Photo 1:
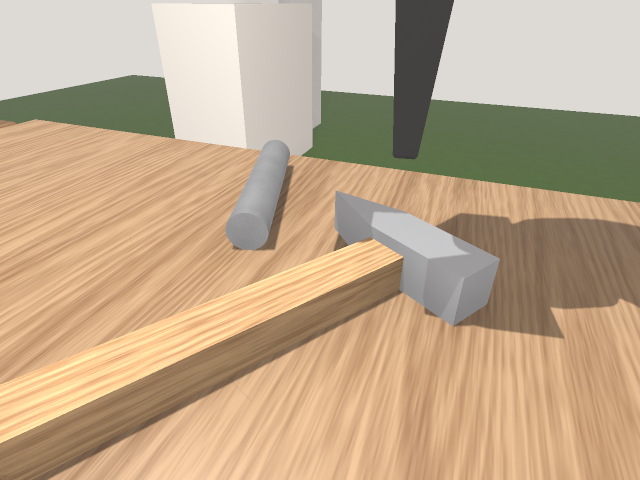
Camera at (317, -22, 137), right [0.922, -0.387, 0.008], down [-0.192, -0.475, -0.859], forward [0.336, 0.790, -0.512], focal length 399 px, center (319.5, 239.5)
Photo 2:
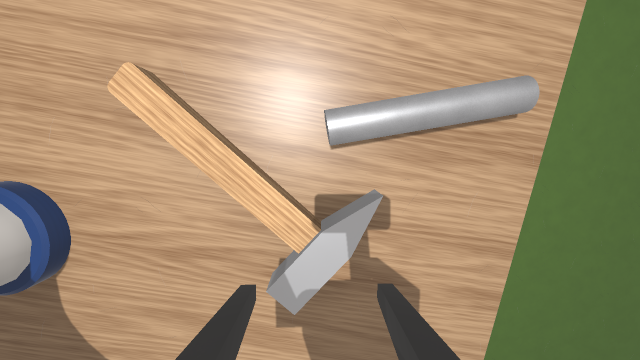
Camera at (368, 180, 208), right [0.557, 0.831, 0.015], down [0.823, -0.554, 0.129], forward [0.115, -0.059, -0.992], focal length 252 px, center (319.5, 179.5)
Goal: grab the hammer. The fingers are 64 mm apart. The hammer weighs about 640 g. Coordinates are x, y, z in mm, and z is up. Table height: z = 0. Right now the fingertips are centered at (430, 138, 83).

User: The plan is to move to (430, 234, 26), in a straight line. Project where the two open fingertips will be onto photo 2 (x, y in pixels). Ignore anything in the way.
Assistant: (381, 177) and (468, 177)

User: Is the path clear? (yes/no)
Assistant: yes
